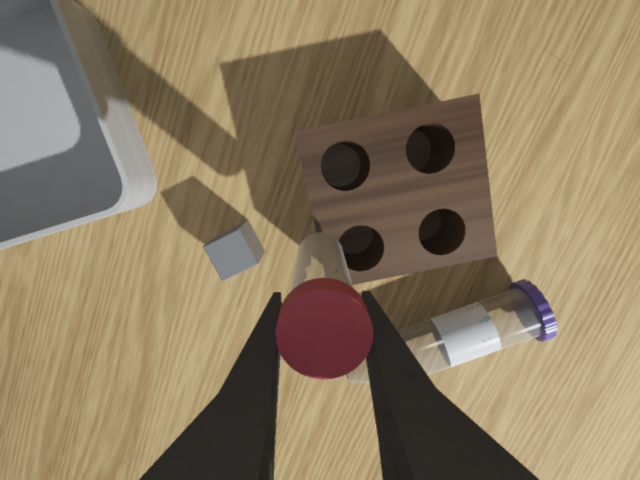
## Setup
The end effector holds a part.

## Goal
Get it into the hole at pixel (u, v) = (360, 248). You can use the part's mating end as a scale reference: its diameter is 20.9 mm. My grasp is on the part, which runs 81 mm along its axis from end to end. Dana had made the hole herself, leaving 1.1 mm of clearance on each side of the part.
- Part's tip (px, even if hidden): (320, 254)
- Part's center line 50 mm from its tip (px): (322, 292)
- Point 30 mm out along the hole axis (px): (370, 264)
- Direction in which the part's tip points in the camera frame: [-0.01, -0.22, 0.97]

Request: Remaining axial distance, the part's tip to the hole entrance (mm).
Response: Hard to tell from nearly end-on: about 0 to 15 mm. A look from the side would help.
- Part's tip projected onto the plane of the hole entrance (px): (319, 249)

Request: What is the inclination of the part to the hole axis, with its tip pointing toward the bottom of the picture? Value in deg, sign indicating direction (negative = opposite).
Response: -1

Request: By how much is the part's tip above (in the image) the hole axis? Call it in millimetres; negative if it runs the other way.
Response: -0.6

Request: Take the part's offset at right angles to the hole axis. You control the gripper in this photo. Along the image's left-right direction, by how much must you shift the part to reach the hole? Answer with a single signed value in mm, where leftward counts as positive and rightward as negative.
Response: -19.9 mm

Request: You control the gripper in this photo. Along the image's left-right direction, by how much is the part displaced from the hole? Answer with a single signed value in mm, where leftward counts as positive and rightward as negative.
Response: +19.9 mm

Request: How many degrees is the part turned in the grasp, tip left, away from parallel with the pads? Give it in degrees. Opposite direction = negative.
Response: -1
